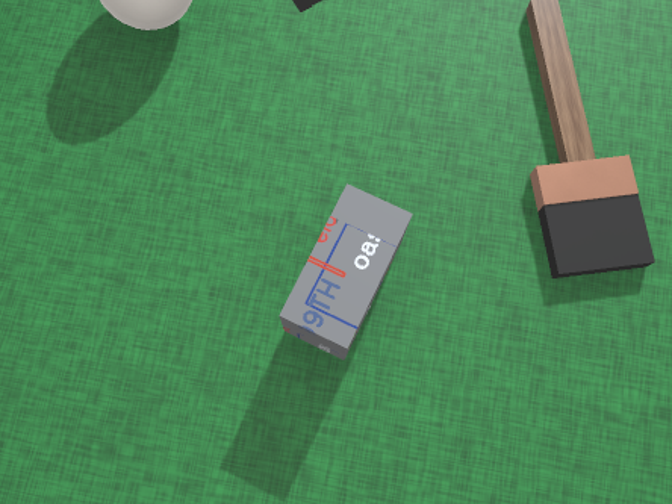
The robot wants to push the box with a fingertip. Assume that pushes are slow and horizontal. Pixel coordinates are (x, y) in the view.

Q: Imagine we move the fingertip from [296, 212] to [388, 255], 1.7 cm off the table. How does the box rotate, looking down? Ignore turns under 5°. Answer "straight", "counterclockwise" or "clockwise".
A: clockwise
